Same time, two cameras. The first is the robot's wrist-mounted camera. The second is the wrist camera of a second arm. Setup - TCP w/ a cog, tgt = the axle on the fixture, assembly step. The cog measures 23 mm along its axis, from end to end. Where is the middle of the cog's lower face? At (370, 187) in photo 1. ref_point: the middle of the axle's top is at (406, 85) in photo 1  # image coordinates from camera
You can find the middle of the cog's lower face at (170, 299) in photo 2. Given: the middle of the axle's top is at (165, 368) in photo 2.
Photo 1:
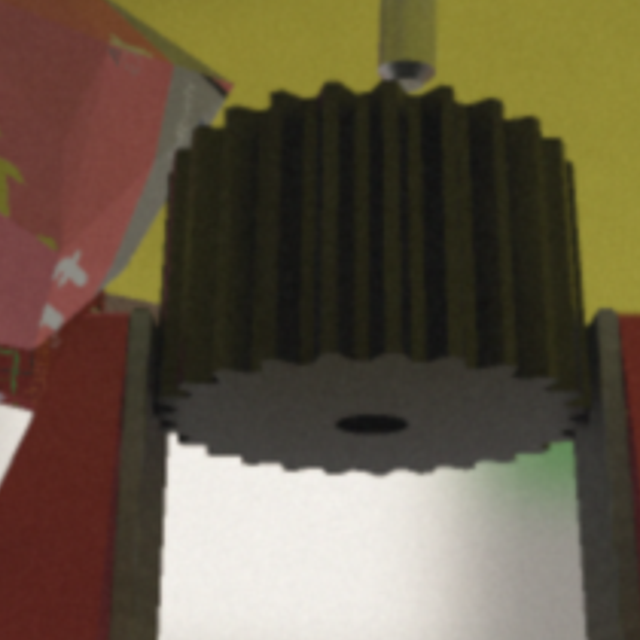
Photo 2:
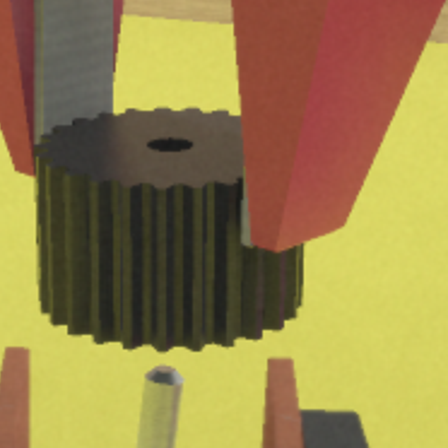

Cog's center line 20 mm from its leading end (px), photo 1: (371, 387)
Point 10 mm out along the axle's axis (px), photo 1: (404, 178)
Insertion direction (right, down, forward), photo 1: [0.04, -0.97, 0.25]
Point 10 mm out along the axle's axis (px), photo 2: (173, 305)
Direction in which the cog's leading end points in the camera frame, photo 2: [0.02, 0.92, 0.39]
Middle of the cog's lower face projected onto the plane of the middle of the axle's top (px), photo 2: (160, 381)
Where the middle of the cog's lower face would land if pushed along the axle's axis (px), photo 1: (374, 64)

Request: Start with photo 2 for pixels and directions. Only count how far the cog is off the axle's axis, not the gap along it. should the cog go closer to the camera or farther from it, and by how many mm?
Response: farther from the camera, 6 mm

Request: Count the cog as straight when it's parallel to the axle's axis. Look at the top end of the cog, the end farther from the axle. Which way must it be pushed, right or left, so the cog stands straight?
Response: Right

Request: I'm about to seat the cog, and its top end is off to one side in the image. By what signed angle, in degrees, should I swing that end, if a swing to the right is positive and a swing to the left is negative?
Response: 6°

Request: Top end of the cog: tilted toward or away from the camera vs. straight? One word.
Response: toward

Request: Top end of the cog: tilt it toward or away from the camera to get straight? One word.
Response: away

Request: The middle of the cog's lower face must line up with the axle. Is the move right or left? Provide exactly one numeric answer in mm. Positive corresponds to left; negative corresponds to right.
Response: -1
